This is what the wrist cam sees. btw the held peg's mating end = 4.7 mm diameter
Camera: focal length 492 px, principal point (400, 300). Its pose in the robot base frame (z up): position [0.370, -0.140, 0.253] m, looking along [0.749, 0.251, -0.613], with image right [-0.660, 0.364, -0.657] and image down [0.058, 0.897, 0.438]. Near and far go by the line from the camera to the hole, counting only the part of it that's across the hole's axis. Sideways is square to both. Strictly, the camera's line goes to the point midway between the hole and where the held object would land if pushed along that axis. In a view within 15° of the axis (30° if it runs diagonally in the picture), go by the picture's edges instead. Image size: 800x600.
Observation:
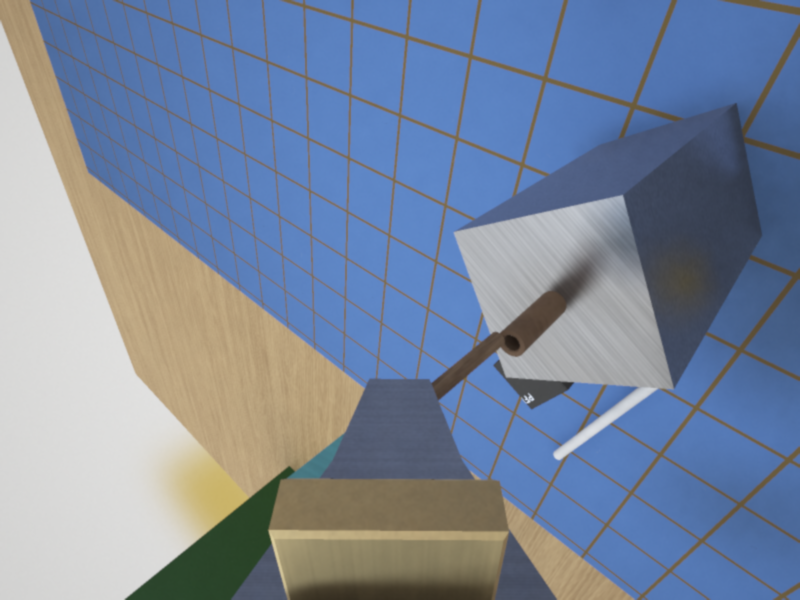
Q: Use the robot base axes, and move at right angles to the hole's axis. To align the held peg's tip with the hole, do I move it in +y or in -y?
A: +y
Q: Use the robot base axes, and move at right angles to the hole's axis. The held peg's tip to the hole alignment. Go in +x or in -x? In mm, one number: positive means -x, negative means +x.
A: 3.7
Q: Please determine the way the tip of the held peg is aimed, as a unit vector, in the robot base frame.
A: [-0.09, -0.02, -1.00]
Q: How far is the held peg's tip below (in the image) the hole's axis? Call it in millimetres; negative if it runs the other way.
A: -3.5
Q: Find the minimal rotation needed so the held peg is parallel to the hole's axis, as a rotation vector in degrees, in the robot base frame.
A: [1, -5, 0]
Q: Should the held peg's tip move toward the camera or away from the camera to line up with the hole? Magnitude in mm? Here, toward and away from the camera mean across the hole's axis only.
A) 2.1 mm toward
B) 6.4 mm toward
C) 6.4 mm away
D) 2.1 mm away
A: A
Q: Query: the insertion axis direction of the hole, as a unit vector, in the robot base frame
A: [0.00, 0.00, -1.00]
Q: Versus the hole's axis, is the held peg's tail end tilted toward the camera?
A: no
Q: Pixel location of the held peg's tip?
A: (498, 338)
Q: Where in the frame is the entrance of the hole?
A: (511, 343)
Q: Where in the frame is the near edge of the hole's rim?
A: (515, 339)
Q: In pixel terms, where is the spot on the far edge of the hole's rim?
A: (506, 347)
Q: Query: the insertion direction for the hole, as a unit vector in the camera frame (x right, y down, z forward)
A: [0.66, -0.44, 0.61]
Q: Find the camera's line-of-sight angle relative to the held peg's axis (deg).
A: 51°
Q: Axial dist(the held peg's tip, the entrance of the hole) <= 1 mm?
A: yes
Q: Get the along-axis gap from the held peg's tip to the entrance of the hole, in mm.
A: 0.4 mm
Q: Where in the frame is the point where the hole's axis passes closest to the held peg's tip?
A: (510, 344)
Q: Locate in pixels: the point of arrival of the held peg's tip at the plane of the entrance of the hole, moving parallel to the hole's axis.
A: (498, 338)
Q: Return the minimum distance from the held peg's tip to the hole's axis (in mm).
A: 4.1 mm
